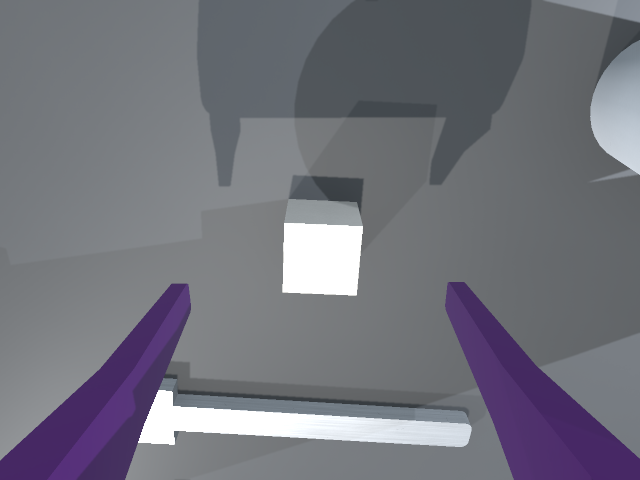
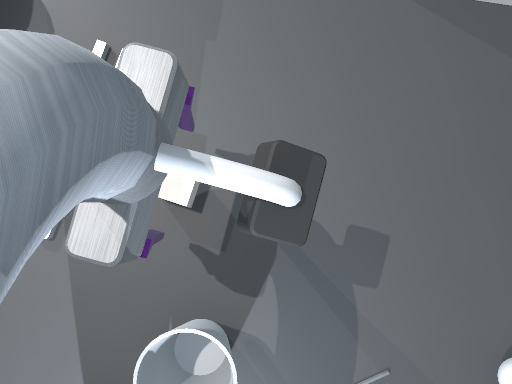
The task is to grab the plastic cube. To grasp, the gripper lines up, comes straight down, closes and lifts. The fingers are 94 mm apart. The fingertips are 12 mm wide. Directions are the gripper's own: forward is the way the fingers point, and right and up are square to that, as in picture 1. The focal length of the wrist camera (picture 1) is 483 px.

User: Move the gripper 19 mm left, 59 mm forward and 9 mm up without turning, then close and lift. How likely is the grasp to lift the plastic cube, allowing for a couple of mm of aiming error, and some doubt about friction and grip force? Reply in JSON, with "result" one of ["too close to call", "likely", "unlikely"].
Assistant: {"result": "likely"}
